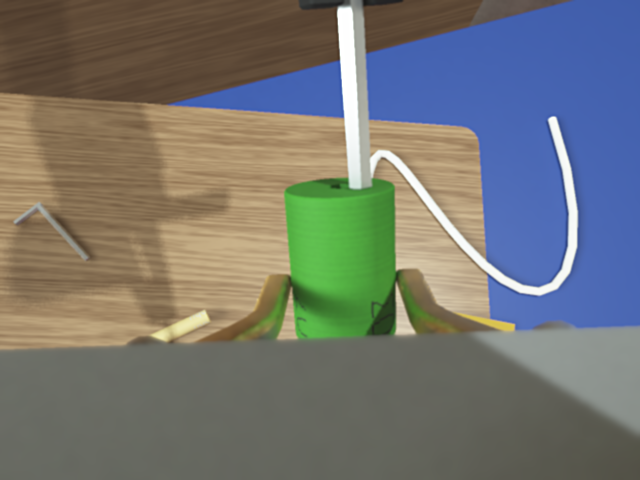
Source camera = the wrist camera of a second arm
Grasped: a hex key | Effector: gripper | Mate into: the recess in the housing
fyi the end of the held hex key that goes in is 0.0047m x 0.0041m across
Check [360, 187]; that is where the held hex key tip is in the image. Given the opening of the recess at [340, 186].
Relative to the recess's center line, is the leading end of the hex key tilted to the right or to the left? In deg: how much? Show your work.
Leading end at [360, 187]
30 mm back along its center line: [350, 11]
If it were straight, that would be at [354, 12]
The difference has a component of 4.4 px to the left
At about 5.98 px/mm, that's 4.4 / 5.98 = 0.7 mm
Its back end leans asin(0.7 / 30) = 1° that way, so its leading end points to the right
Answer: Right, 1°
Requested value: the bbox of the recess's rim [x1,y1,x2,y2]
[328, 184, 352, 188]
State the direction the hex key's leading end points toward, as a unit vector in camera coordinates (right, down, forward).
[0.09, 0.94, 0.34]
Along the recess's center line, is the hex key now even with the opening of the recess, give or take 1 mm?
Yes
